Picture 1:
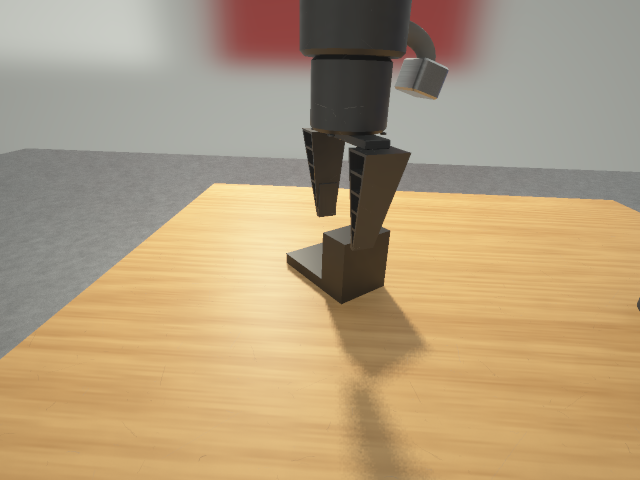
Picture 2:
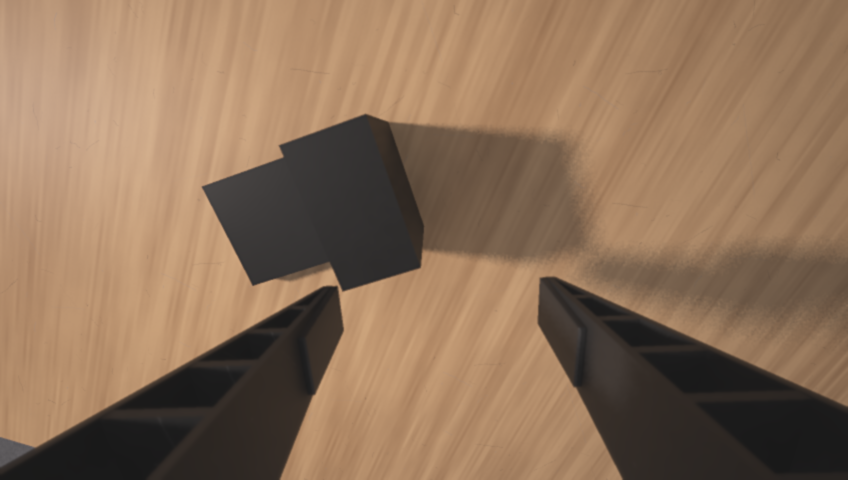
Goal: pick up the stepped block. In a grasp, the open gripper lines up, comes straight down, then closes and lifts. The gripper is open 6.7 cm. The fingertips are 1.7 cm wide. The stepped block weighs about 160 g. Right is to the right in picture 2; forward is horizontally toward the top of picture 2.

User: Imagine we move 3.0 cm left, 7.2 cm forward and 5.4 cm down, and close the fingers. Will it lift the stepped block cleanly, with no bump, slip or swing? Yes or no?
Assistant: No

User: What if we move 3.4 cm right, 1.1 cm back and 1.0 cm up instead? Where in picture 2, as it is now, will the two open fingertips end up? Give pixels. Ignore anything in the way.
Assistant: (441, 355) and (651, 348)

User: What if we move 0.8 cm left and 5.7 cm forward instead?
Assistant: (300, 134) and (528, 122)
